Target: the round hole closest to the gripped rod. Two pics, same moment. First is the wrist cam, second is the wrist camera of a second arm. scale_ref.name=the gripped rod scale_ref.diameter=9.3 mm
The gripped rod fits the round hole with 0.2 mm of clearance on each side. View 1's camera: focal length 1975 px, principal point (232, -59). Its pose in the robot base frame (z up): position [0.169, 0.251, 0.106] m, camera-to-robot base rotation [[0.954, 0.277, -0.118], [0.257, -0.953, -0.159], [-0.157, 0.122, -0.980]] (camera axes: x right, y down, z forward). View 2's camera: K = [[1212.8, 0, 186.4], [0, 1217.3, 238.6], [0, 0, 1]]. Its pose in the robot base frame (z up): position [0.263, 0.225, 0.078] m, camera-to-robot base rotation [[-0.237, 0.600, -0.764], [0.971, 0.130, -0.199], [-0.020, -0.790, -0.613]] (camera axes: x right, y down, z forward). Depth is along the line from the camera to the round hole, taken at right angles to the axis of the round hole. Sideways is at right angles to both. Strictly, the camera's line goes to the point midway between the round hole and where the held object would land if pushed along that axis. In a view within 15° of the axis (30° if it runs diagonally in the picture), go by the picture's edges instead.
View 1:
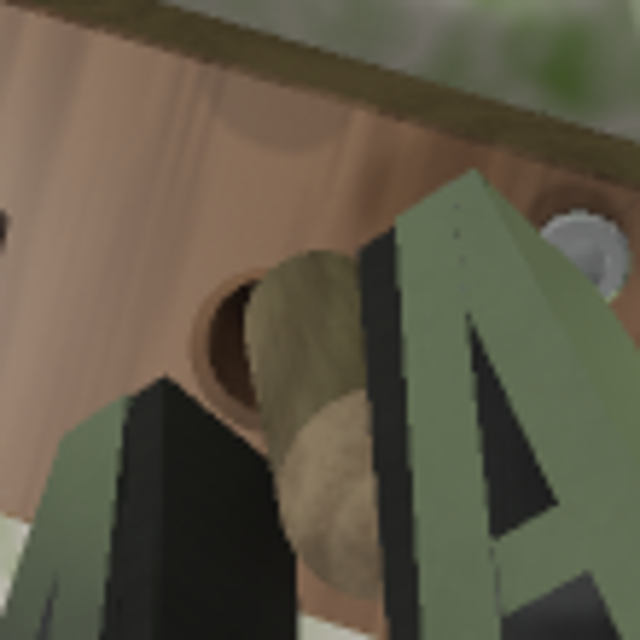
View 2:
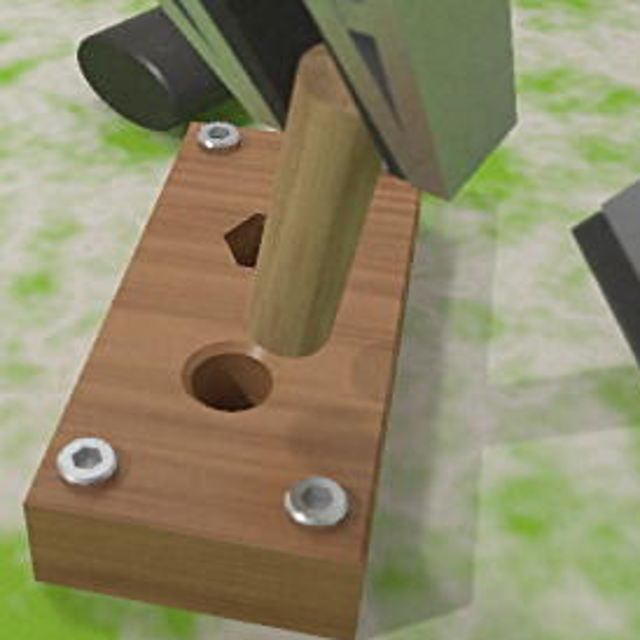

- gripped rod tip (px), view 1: (320, 326)
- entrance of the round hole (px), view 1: (275, 352)
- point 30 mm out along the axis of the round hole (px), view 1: (197, 539)
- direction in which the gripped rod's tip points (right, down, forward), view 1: [-0.04, -0.01, 1.00]
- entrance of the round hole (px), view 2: (231, 375)
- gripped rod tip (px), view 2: (288, 322)
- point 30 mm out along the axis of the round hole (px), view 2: (232, 159)
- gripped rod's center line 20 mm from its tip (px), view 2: (321, 194)
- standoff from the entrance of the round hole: 12 mm
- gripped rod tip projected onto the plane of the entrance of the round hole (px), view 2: (285, 401)
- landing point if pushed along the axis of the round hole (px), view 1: (340, 271)

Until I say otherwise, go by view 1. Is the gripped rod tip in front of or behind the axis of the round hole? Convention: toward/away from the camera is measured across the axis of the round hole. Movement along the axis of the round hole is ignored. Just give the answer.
in front

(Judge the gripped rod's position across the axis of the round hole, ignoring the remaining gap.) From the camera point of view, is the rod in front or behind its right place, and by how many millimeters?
In front, 7 mm

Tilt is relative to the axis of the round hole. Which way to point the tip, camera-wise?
Toward the camera.

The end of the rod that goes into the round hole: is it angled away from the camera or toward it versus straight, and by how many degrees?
Away from the camera, 10°

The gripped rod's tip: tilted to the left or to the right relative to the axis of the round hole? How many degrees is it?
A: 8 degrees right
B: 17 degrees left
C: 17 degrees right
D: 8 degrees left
D

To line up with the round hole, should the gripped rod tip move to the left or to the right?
left

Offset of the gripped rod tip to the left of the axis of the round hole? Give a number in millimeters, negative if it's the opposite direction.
-2

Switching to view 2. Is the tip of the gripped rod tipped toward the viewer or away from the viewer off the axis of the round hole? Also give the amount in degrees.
away, 11 degrees

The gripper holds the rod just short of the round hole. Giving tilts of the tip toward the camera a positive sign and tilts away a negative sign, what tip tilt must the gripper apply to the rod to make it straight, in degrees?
+11°
